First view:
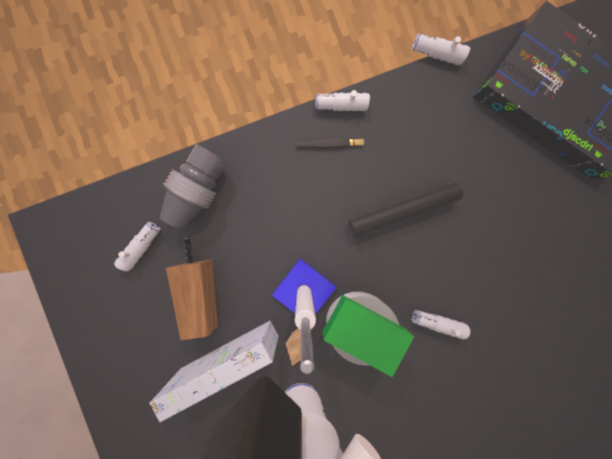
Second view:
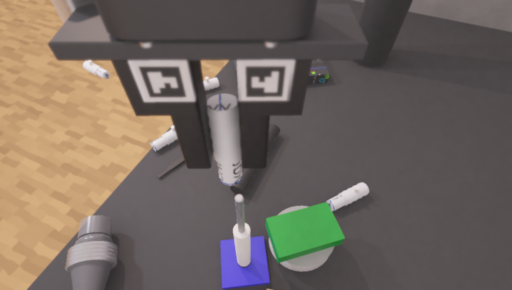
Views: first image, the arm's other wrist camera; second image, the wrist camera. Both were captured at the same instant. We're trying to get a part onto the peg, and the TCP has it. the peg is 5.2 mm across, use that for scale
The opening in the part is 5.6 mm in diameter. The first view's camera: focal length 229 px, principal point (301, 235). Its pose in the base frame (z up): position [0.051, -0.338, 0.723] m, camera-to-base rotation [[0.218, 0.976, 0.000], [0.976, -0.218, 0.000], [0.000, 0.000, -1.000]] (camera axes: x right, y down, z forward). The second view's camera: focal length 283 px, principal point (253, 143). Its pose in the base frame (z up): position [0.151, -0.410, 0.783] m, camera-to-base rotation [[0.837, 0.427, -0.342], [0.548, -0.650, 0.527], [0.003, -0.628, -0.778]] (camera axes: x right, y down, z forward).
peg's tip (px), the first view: (307, 368)
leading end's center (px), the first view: (300, 405)
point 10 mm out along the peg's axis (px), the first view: (308, 385)
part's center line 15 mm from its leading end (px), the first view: (306, 445)
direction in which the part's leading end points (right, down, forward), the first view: [-0.10, 0.14, 0.99]
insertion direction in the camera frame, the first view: [0.00, 0.00, 1.00]
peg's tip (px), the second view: (239, 197)
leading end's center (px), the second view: (230, 176)
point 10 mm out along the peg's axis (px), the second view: (238, 188)
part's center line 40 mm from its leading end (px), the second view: (223, 114)
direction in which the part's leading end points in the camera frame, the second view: [0.02, 0.75, 0.66]
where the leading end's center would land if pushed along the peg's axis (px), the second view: (233, 197)
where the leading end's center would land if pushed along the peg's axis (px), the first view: (300, 362)

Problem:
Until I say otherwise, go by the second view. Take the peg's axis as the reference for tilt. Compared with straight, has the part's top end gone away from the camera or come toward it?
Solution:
Away

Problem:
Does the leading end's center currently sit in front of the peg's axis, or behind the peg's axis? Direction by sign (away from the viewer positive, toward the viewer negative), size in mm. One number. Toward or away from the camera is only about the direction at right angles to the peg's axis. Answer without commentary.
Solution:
0

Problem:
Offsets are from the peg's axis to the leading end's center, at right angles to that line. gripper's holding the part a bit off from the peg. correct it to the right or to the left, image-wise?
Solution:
to the right

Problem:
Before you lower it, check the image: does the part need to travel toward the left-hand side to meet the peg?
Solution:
No

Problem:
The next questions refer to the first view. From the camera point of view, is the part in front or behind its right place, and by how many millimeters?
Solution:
In front, 3 mm

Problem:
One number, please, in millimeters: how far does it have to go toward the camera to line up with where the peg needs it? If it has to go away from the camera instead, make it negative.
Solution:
-3 mm
